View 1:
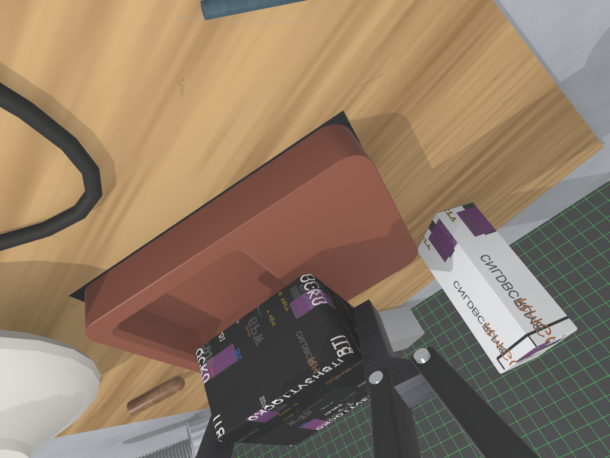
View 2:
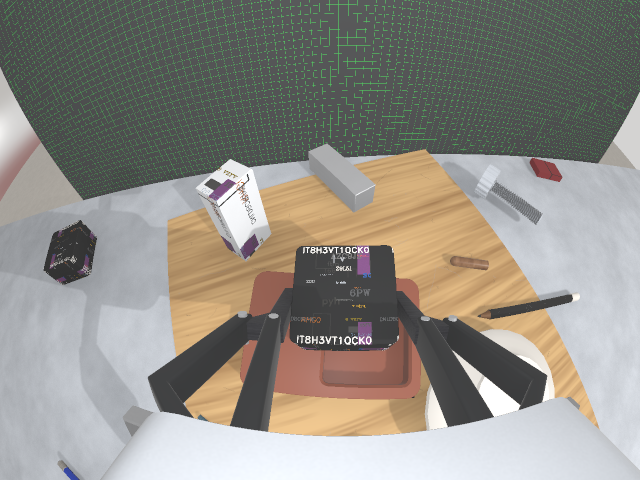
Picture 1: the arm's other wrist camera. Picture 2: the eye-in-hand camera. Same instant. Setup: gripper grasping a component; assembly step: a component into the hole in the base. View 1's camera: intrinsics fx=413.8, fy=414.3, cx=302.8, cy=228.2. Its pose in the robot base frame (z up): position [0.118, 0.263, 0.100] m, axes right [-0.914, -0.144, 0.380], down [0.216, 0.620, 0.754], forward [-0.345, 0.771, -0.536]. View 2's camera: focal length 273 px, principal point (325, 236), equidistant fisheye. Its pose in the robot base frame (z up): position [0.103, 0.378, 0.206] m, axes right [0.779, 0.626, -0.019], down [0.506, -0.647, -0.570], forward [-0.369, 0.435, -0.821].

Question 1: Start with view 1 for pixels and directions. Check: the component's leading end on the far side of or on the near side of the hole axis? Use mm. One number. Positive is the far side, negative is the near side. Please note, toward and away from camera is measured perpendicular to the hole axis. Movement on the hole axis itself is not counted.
13
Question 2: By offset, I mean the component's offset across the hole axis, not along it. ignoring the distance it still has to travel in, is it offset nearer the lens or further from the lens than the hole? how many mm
further from the lens, 13 mm
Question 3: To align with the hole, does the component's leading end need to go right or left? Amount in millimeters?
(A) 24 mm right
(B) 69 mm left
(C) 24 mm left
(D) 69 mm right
C
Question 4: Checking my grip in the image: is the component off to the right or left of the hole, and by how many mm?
Right, 24 mm
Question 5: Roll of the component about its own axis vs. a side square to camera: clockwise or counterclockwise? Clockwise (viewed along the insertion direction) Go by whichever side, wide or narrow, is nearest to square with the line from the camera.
counterclockwise
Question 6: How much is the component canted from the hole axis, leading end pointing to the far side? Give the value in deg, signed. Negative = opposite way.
1
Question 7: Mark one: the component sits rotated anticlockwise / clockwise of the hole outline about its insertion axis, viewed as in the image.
anticlockwise
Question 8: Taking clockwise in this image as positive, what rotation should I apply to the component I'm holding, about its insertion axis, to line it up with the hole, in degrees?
+2°
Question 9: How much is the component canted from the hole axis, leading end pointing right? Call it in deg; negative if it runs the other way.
-3
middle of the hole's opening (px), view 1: (220, 315)
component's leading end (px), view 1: (285, 331)
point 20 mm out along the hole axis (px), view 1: (231, 359)
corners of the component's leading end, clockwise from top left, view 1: (191, 352), (307, 270), (361, 313), (268, 376)
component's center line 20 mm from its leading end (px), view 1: (302, 372)
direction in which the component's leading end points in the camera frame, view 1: [-0.38, -0.69, 0.62]
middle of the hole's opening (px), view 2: (367, 342)
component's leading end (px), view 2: (345, 308)
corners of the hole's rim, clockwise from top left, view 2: (327, 300), (408, 303), (408, 384), (321, 382)
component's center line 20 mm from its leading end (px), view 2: (344, 299)
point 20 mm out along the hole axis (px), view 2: (371, 338)
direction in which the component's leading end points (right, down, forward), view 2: [0.08, 0.49, 0.87]
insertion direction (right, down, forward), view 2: [0.03, 0.49, 0.87]
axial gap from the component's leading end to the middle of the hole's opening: 10 mm
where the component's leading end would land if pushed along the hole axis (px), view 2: (344, 311)
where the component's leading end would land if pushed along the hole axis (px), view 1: (277, 311)
